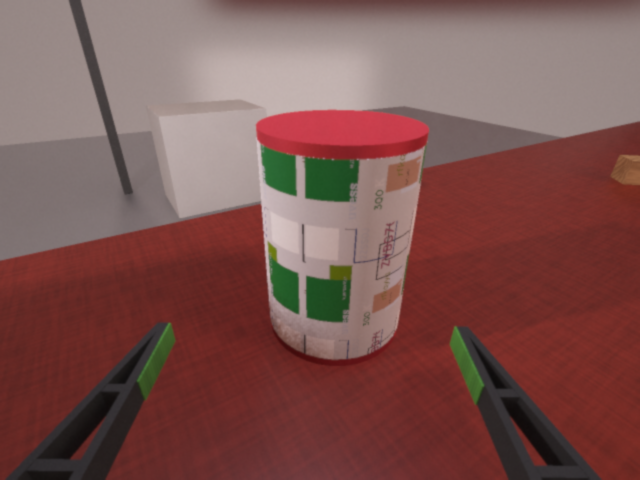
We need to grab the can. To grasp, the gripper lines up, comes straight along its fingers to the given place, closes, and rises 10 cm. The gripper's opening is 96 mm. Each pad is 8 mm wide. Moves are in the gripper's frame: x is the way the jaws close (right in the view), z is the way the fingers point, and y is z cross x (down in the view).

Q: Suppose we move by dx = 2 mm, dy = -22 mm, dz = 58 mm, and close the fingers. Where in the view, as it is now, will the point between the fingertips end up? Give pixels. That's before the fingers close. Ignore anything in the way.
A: [320, 207]

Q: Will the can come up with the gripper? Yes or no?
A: Yes

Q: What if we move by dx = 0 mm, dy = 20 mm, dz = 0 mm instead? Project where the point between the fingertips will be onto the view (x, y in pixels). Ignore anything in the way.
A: [312, 372]

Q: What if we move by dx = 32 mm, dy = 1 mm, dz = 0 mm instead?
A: [404, 336]

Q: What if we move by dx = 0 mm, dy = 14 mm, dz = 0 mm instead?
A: [313, 361]
